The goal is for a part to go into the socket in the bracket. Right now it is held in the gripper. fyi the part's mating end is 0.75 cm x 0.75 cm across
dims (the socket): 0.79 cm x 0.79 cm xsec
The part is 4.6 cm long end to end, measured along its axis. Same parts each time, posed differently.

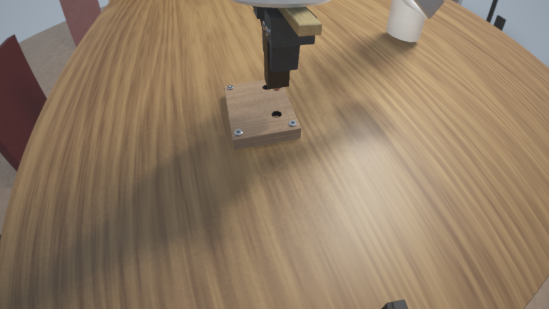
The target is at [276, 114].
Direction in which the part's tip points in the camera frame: [0.00, 0.68, 0.74]

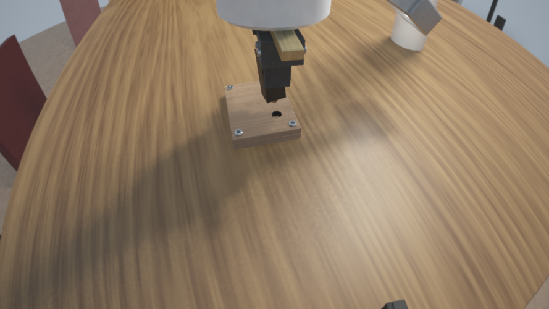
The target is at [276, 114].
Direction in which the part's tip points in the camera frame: [0.08, 0.64, 0.76]

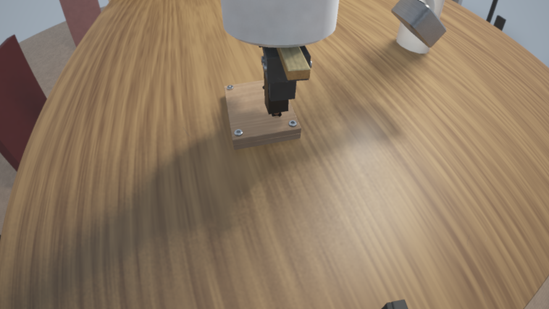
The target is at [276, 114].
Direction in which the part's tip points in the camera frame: [0.00, 0.68, 0.74]

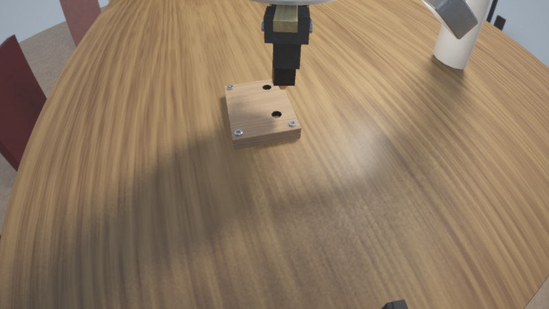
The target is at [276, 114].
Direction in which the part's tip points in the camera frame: [-0.04, 0.76, 0.65]

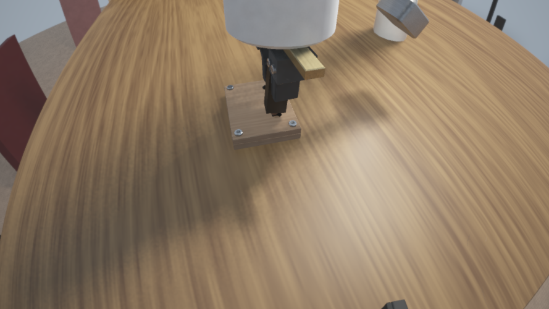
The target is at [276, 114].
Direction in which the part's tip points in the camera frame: [-0.10, 0.70, 0.71]

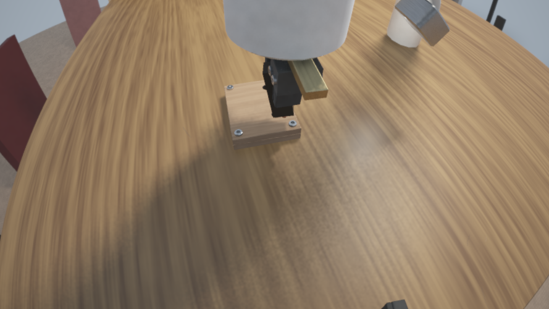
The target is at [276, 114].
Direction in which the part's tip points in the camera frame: [0.16, 0.64, 0.76]

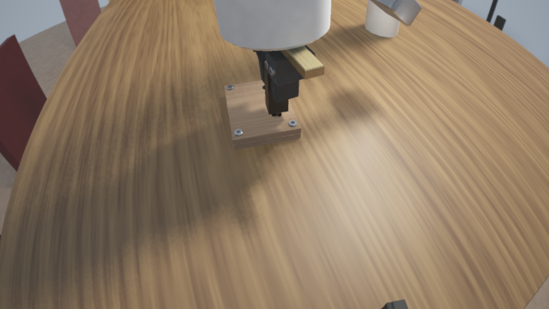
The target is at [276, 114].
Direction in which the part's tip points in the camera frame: [0.00, 0.67, 0.74]

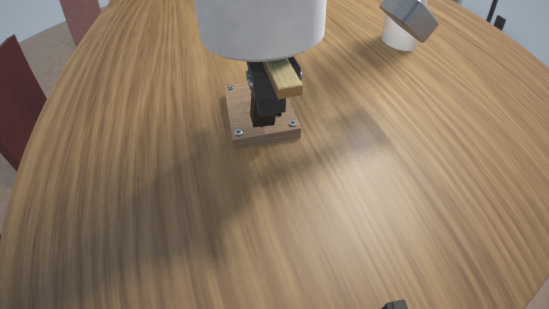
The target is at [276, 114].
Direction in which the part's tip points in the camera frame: [-0.11, 0.65, 0.75]
